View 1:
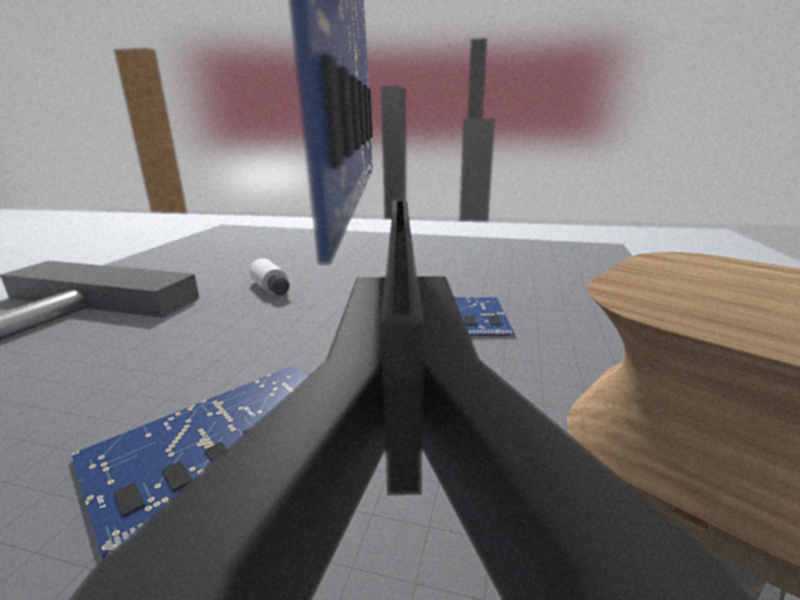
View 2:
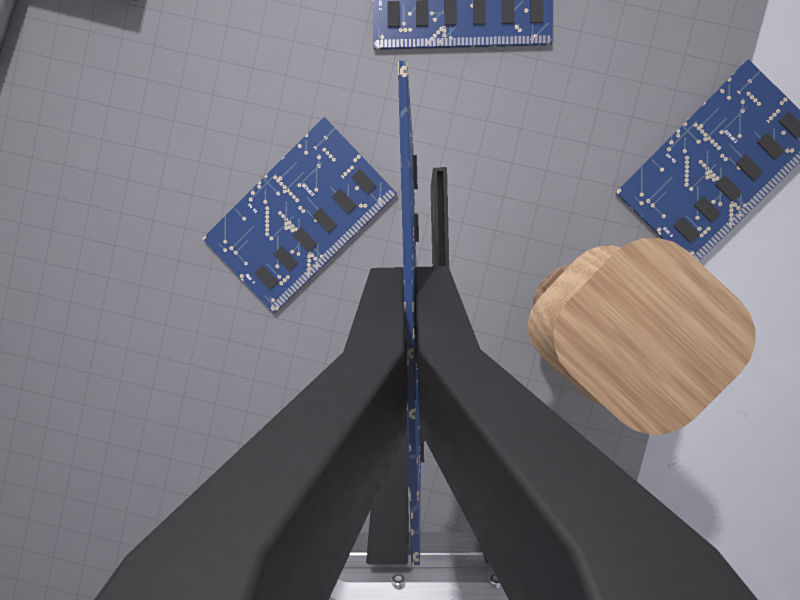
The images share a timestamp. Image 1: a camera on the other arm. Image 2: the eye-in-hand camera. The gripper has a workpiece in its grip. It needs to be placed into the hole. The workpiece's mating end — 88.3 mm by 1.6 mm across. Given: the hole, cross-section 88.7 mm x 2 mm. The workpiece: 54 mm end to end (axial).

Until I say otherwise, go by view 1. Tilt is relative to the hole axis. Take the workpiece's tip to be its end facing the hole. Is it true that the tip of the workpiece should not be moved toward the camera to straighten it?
No
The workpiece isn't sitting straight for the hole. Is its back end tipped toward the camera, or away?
Toward
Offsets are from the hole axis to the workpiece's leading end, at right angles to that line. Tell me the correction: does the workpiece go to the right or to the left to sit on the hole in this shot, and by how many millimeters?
To the right, 9 millimeters
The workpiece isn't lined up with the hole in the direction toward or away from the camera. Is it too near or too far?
Too far
